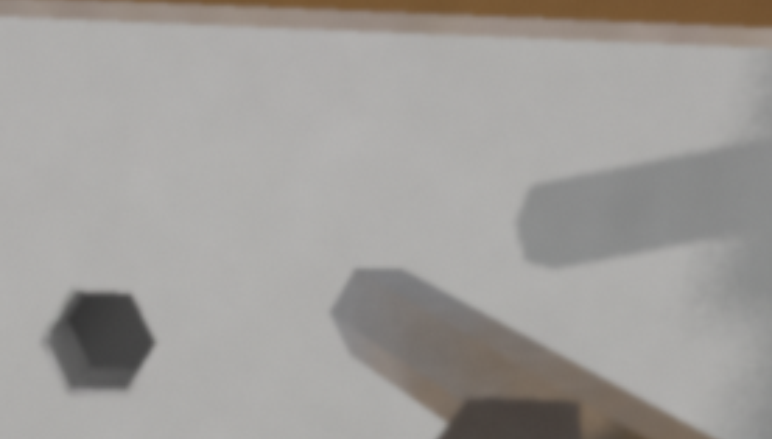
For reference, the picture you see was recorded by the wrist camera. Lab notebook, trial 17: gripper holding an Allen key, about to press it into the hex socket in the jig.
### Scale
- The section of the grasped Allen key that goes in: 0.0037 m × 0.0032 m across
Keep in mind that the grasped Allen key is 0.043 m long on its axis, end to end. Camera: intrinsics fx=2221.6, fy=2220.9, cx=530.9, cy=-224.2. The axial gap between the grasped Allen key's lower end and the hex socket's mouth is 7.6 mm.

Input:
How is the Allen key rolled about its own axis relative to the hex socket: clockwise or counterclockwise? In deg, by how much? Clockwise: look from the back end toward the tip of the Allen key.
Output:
0°

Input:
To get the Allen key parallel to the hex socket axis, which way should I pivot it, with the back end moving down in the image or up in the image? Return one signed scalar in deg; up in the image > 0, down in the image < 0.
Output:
1

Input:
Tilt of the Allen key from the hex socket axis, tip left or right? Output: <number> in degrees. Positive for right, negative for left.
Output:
-22

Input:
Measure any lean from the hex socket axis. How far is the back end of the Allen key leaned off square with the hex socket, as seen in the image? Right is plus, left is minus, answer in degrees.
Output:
22°

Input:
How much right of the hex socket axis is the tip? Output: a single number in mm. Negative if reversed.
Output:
11.9

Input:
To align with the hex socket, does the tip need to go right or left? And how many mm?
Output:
left, 11.9 mm

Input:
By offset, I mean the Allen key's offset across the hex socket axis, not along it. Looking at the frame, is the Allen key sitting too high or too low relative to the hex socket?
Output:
Too high

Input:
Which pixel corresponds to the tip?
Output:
[374, 310]

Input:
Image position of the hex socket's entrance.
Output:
[100, 341]

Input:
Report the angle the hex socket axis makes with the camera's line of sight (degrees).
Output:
15°

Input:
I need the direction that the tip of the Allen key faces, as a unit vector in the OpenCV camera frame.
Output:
[-0.37, 0.03, 0.93]

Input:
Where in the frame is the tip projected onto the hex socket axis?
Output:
[60, 381]

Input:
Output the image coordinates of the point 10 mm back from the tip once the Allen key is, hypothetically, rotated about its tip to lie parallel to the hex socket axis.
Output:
[352, 364]

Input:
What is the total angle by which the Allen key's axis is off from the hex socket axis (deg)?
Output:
22°
